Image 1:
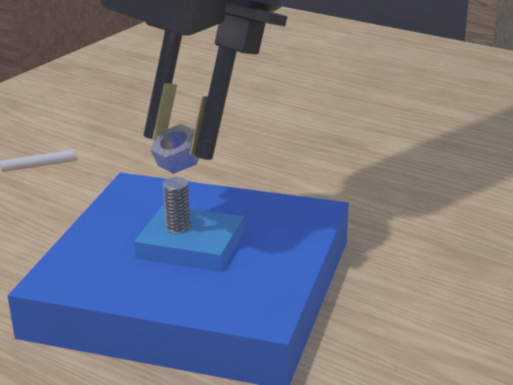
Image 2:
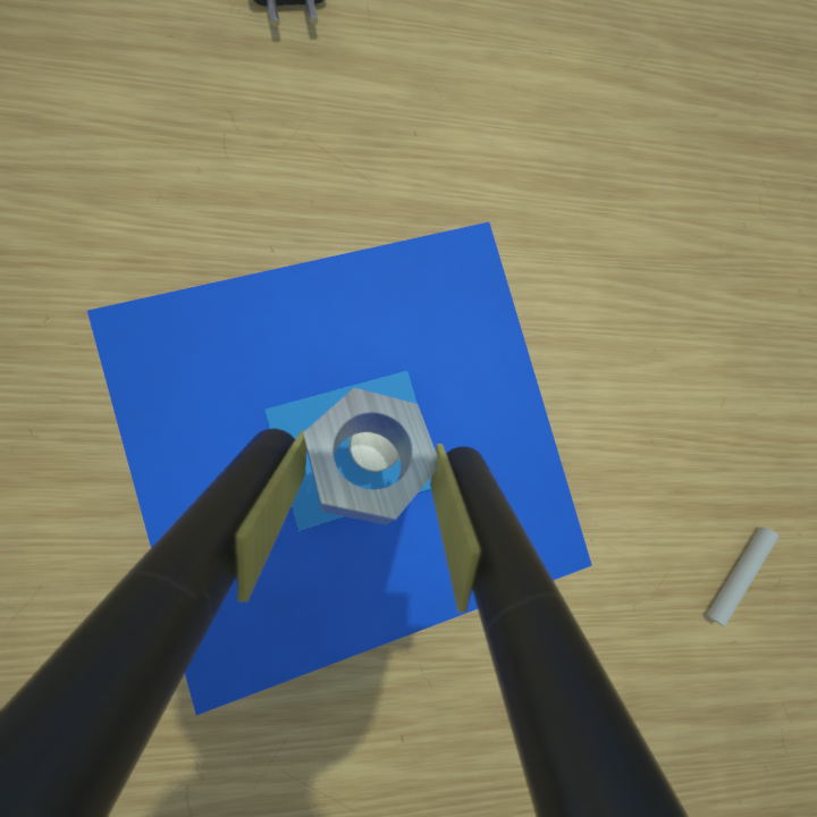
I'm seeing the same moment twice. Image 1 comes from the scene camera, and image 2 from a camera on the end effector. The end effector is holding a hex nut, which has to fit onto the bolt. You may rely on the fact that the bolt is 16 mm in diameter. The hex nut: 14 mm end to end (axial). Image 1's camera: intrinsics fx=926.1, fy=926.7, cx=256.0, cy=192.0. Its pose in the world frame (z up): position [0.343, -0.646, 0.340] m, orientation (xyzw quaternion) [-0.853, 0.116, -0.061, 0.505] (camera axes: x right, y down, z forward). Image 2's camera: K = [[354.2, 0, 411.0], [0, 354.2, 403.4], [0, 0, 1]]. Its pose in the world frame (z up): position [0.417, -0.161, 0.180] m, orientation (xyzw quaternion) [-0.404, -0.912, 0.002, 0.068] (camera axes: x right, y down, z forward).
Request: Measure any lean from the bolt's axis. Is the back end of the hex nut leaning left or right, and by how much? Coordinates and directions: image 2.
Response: Right, 6°
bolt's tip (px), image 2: (376, 445)

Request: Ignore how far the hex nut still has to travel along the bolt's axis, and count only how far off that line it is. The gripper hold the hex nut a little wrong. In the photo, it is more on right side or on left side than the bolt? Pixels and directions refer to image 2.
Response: Left side

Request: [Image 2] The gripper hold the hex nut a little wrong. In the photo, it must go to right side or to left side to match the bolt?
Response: Right side
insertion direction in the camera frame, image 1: [0.01, 0.88, 0.48]
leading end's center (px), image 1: (181, 157)

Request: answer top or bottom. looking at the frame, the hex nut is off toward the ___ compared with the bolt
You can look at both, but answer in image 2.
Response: bottom

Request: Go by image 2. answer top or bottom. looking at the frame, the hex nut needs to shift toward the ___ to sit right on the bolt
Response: top
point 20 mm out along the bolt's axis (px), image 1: (173, 152)
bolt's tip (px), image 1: (175, 182)

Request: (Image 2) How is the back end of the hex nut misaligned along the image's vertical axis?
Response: Tilted up

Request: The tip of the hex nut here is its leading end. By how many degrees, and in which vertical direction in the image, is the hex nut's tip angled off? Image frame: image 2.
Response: 20° down
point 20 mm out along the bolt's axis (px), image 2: (378, 450)
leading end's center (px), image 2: (367, 464)
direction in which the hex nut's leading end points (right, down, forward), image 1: [0.28, 0.70, 0.65]
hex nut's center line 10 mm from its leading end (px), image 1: (175, 144)
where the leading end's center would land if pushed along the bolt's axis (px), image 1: (182, 181)
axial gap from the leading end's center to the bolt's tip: 16.2 mm
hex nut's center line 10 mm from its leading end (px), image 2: (371, 453)
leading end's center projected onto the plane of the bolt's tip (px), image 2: (367, 458)

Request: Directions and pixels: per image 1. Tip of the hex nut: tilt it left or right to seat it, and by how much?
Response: Left by 17°

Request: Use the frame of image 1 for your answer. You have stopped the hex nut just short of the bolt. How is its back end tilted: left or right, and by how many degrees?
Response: Left, 17°
